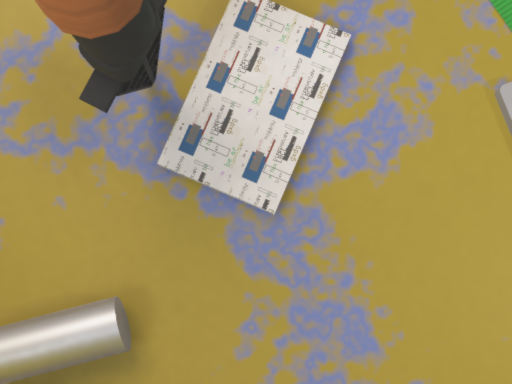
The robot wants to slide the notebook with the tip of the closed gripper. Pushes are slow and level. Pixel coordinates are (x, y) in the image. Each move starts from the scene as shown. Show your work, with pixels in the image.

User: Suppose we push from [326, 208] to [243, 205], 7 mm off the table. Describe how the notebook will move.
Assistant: Center of mass: [255, 100]
Looking along the push, its line passes 82 mm left of the center of mass.
Pushing on the left turns it clockwise.
Answer: It slides, and turns clockwise by about 15° (seen from above).

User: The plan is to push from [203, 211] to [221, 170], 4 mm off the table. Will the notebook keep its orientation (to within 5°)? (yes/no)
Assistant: Center of mass: [255, 100]
Looking along the push, its line passes 2 mm left of the center of mass.
That leaves almost no lever to turn it.
Answer: yes

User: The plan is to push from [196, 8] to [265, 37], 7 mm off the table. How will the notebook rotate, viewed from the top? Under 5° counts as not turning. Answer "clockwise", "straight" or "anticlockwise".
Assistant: Center of mass: [255, 100]
Looking along the push, its line passes 49 mm left of the center of mass.
Pushing on the left turns it clockwise.
Answer: clockwise
